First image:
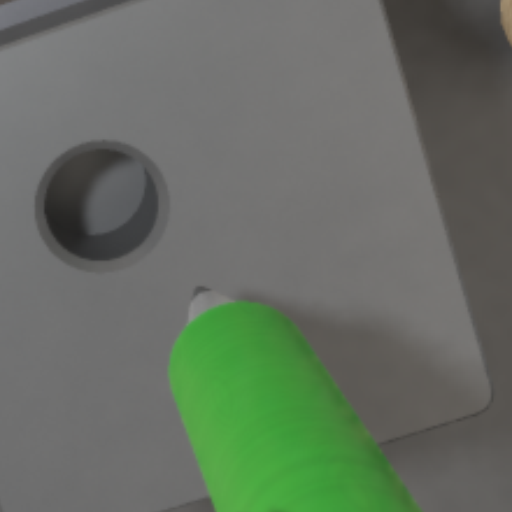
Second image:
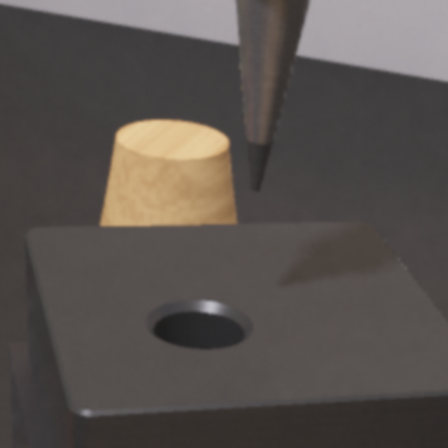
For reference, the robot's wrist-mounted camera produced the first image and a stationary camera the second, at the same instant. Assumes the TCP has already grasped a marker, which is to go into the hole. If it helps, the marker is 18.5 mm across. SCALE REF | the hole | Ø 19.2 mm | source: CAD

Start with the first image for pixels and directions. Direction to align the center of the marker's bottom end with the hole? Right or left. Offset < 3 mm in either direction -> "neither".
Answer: Left

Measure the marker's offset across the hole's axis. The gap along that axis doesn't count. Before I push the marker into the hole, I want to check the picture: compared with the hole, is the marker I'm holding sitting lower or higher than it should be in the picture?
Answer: lower

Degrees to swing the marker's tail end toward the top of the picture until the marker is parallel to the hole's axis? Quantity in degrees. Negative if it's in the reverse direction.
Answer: 1

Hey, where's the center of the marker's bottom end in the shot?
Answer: (199, 291)

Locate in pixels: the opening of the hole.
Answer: (102, 207)

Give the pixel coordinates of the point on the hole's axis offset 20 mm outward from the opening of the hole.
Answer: (111, 229)

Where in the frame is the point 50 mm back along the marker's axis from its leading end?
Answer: (247, 385)

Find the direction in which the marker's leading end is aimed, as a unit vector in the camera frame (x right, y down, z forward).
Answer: [0.06, -0.26, 0.96]

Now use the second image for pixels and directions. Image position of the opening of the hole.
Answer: (199, 324)

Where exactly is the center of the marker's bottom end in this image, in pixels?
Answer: (255, 190)

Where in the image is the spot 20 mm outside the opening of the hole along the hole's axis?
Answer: (204, 234)

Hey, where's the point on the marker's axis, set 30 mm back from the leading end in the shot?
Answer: (268, 42)

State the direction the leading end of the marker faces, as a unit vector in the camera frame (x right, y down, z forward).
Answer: [-0.12, 0.82, 0.56]

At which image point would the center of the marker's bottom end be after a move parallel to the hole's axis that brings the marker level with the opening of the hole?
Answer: (247, 301)

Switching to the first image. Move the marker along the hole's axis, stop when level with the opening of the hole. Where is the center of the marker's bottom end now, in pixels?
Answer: (181, 258)
